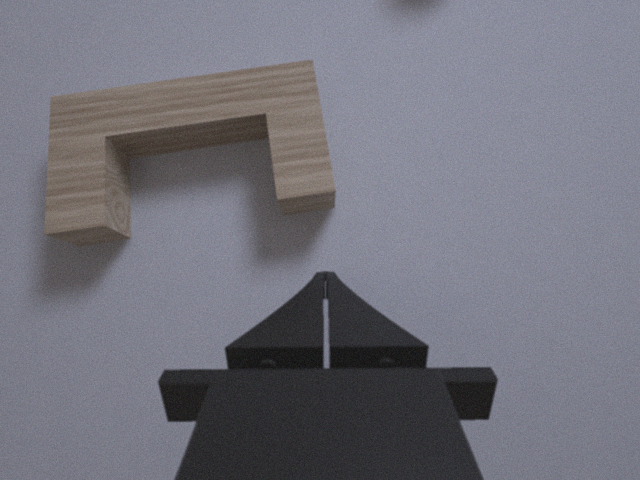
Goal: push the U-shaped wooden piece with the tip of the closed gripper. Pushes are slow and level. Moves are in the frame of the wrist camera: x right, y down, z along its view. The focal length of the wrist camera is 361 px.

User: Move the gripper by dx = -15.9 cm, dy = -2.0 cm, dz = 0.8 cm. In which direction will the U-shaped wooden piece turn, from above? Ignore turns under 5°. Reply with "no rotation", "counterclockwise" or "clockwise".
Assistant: no rotation

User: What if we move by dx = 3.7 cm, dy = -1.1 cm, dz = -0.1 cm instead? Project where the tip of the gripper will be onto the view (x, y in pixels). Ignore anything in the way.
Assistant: (398, 253)
